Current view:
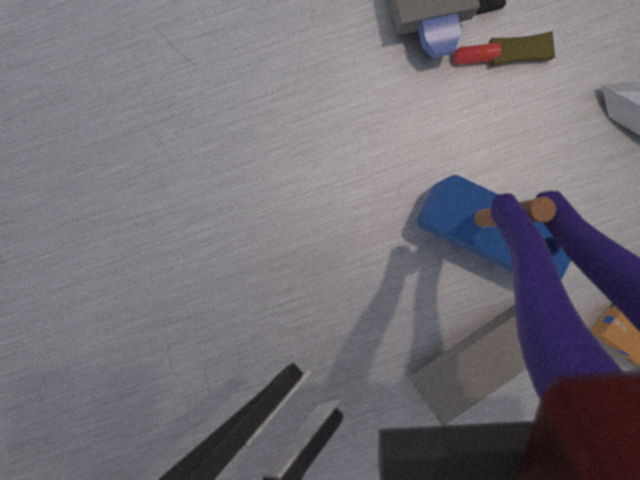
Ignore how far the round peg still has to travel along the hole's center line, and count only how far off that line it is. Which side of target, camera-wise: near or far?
Near.
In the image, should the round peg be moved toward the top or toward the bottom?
Bottom
